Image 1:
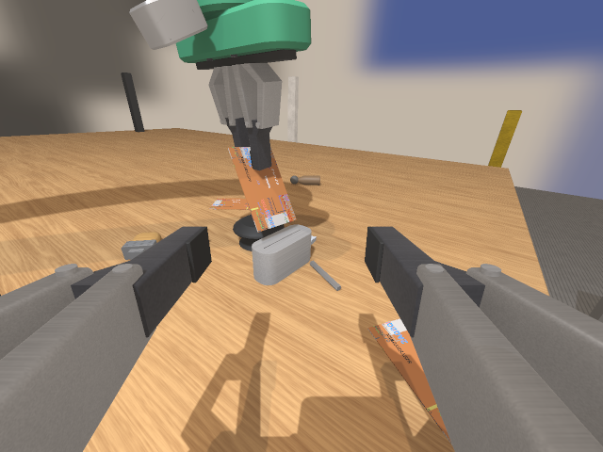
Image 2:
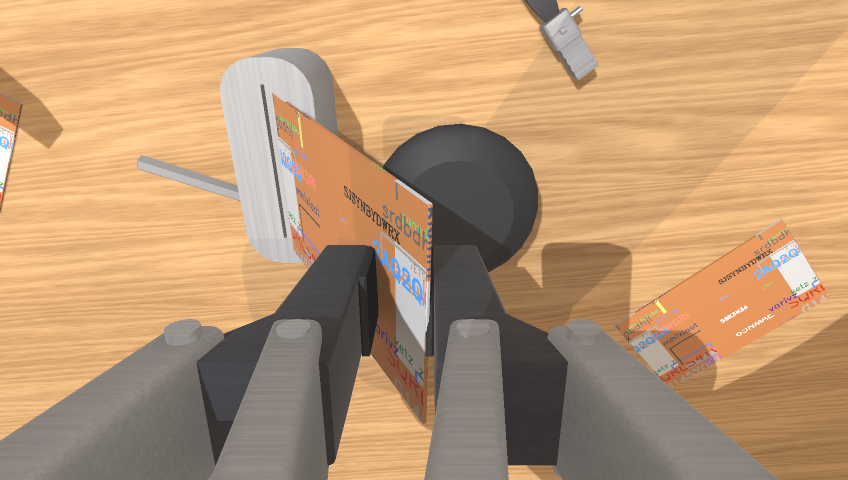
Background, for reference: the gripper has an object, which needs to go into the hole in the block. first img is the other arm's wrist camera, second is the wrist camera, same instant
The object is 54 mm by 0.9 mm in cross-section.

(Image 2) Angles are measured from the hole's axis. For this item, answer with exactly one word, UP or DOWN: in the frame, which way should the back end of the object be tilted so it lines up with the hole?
UP
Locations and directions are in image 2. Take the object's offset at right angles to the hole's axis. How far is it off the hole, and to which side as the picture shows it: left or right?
6.8 mm to the right
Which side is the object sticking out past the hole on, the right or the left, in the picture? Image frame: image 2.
right
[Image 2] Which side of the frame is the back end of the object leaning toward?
Right
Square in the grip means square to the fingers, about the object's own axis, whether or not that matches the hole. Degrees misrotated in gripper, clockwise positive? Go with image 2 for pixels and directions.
+2°
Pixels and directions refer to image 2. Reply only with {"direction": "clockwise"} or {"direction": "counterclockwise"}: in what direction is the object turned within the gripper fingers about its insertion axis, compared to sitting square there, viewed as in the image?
{"direction": "clockwise"}
